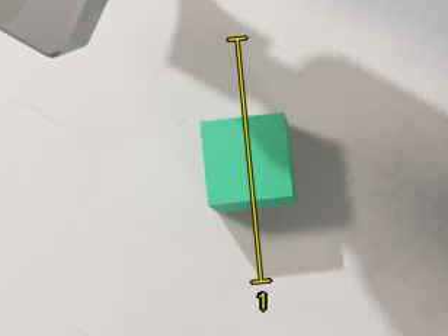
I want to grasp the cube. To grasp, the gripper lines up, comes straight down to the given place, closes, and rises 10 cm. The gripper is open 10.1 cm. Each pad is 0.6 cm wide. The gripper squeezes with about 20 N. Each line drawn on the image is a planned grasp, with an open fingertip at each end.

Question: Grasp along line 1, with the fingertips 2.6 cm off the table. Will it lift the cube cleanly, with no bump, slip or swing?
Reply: Yes.
